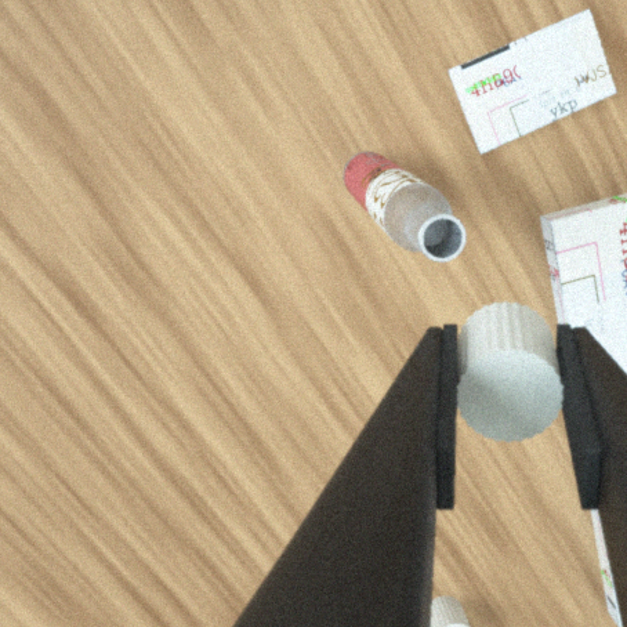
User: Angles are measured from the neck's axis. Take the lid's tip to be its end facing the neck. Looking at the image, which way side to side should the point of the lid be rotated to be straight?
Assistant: Left
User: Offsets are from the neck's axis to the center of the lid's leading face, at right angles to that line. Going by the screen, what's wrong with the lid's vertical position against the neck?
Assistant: It's low
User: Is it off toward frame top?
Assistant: No
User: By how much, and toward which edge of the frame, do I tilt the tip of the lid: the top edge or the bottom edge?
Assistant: 8° toward the bottom edge
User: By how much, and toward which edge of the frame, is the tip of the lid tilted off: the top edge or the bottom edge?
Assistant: 8° toward the top edge
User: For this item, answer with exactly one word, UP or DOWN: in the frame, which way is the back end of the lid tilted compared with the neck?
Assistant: DOWN
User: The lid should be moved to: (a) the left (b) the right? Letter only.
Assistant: a
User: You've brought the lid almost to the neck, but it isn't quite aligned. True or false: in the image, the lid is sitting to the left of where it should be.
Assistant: False
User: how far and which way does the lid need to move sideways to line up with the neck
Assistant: 1.2 mm left
